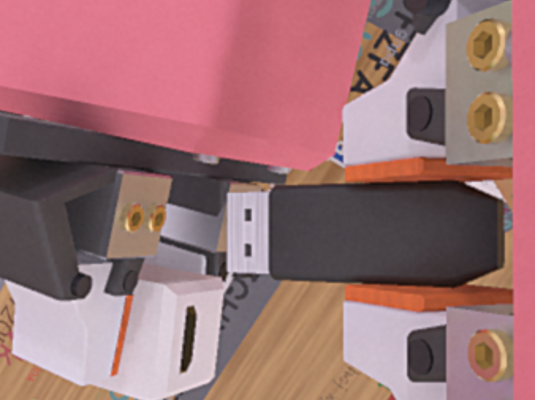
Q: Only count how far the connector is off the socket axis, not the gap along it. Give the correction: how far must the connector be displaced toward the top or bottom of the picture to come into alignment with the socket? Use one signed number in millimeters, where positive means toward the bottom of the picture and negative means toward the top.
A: +22 mm
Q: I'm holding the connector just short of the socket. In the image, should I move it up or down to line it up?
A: down
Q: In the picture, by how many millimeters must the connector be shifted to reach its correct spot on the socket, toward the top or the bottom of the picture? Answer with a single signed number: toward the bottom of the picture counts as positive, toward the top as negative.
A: +22 mm
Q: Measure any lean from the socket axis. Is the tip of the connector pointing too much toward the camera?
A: No
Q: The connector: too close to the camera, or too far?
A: Too close
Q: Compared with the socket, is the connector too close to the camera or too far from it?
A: Too close
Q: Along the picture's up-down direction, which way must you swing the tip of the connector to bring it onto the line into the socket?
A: Upward
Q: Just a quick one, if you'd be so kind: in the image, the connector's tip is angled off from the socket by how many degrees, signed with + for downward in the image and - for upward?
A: +7°
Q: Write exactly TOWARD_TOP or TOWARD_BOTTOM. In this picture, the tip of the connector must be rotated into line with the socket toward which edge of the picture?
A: TOWARD_TOP
